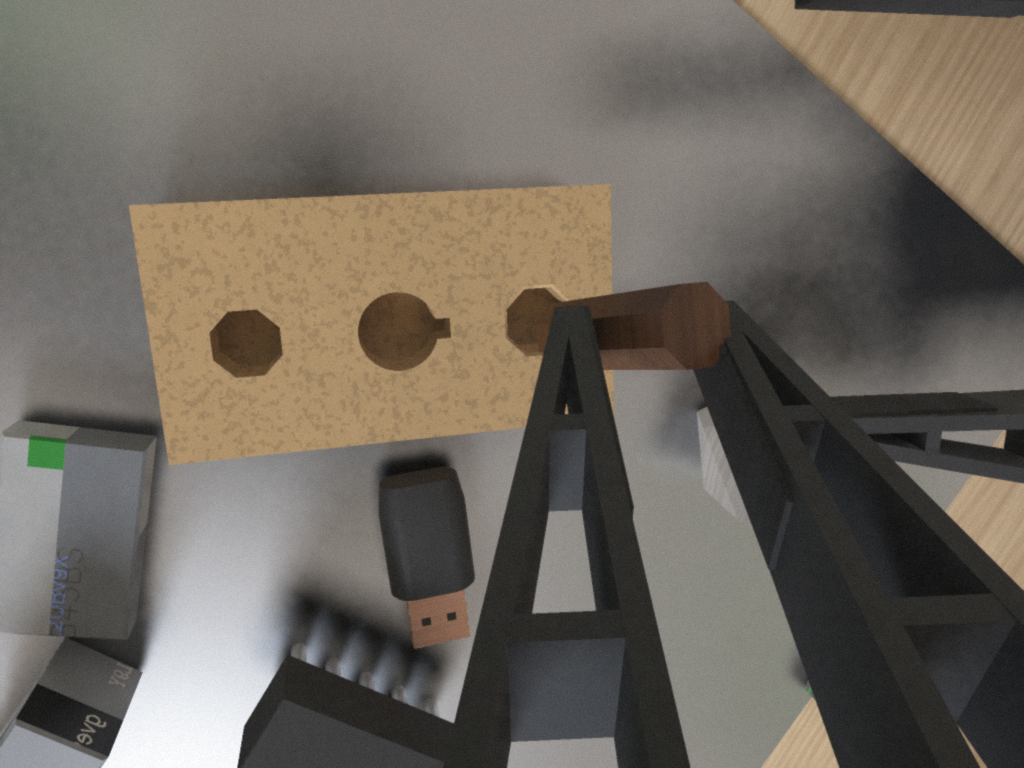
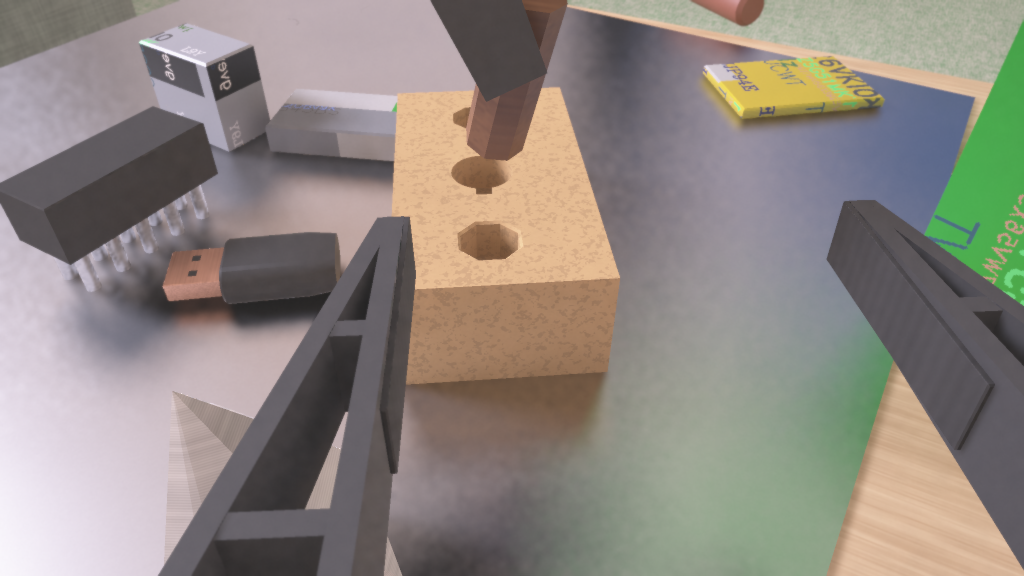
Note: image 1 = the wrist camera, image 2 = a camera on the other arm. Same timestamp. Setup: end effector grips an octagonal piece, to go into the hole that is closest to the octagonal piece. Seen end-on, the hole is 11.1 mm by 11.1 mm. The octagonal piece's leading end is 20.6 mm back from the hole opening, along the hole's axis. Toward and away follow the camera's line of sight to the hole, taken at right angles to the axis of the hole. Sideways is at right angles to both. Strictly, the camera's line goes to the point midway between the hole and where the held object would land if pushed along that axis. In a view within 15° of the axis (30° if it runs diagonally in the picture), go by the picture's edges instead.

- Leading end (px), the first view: (566, 335)
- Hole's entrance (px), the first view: (539, 320)
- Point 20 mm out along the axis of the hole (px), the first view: (573, 340)
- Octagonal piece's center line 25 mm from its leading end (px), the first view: (674, 327)
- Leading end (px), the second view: (494, 139)
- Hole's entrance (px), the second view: (490, 239)
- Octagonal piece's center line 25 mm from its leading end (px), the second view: (526, 15)
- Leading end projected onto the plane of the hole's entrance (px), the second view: (494, 235)
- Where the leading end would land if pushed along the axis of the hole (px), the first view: (532, 315)
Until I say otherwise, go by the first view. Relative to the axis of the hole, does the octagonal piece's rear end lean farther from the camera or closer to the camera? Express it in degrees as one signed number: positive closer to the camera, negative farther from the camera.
-7
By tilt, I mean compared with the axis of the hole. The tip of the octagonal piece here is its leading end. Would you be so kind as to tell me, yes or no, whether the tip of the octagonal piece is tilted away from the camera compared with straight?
No
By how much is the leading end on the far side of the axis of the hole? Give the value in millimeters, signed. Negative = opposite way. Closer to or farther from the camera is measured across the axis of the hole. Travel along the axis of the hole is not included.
-1.6
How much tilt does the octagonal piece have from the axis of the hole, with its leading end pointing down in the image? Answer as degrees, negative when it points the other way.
17
